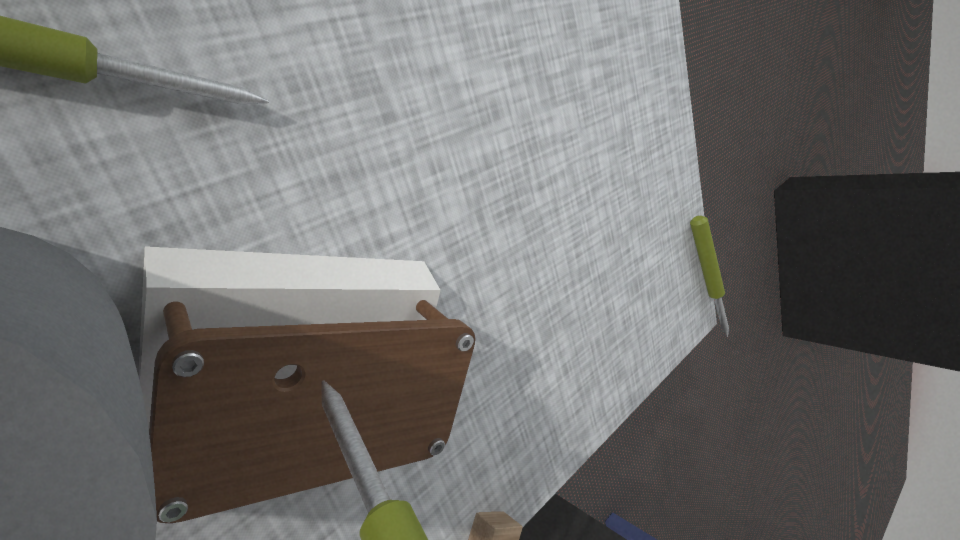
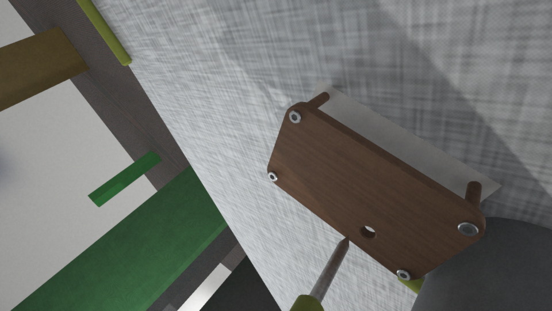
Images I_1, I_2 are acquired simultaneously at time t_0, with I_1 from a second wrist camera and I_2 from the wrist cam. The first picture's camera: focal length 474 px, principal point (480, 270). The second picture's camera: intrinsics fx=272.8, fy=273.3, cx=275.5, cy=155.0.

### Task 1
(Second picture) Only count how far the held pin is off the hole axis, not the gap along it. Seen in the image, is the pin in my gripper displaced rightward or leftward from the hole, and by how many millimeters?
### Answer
Leftward, 6.2 mm
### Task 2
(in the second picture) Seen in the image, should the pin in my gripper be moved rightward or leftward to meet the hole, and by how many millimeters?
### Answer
Rightward, 6.2 mm
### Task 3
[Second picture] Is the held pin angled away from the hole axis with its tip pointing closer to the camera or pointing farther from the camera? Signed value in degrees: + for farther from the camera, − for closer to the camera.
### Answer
+8
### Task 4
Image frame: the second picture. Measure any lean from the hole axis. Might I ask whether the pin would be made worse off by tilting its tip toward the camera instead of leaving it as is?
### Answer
No
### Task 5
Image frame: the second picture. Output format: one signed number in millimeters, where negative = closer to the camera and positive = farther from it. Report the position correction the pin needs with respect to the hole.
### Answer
-1.3
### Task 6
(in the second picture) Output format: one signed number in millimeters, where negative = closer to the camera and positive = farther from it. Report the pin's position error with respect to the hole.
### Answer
1.3
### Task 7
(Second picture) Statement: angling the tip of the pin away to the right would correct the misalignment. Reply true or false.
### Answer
true
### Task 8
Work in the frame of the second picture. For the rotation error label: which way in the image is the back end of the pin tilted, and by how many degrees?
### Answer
Right, 2°
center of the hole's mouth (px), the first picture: (289, 377)
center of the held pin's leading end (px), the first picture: (323, 381)
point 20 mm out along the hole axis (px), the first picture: (315, 425)
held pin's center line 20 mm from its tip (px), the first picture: (350, 441)
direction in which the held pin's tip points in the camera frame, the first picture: [-0.52, -0.48, 0.70]
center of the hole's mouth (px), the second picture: (367, 233)
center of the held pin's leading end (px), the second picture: (348, 236)
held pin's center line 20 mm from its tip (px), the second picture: (332, 266)
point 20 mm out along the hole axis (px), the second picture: (350, 265)
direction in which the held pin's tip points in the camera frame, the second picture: [0.52, -0.36, 0.77]
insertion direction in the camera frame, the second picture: [0.58, -0.45, 0.68]
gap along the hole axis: 6.5 mm
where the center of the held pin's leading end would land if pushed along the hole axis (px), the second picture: (354, 227)
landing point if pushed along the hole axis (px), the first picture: (314, 368)
